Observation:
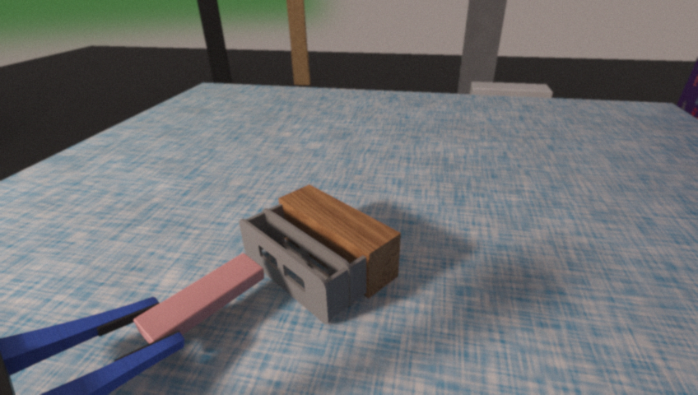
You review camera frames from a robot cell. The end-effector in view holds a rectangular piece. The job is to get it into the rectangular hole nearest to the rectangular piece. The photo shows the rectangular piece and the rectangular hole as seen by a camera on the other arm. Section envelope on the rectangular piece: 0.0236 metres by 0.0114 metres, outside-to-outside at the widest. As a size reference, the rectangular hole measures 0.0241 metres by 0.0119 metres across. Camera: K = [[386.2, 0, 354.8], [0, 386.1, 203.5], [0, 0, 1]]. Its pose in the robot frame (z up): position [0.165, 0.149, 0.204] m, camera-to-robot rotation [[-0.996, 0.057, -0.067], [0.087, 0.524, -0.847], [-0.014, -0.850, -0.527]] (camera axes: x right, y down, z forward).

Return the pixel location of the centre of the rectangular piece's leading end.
(253, 265)
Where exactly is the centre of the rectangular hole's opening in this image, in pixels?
(268, 257)
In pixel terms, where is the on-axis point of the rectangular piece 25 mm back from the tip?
(223, 284)
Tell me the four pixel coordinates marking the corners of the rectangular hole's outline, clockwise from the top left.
(257, 244), (276, 258), (278, 271), (260, 256)
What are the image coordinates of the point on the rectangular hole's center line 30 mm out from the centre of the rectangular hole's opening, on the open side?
(231, 277)
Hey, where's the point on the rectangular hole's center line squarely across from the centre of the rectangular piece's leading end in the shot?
(253, 265)
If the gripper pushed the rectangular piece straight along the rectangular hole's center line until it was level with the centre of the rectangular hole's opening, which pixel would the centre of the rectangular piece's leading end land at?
(267, 257)
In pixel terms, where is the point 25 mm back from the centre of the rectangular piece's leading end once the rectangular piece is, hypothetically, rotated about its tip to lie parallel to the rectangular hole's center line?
(221, 282)
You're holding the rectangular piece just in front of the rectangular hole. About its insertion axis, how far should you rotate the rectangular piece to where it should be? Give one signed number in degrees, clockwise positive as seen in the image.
-7°
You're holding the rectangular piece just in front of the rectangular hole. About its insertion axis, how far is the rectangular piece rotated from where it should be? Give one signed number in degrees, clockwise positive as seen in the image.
+7°
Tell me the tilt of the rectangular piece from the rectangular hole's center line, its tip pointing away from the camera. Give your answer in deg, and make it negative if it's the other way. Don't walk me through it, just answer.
4
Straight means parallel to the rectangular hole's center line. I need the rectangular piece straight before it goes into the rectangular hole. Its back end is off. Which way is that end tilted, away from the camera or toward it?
Toward the camera.
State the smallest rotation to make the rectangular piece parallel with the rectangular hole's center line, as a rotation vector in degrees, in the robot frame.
[0, 0, -6]
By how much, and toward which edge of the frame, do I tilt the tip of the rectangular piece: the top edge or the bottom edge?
4° toward the bottom edge
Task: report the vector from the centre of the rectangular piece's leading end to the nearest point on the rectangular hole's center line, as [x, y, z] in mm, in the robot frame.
[-0.1, 0.1, 0.0]
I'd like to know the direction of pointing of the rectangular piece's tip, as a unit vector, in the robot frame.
[-0.70, -0.71, 0.01]
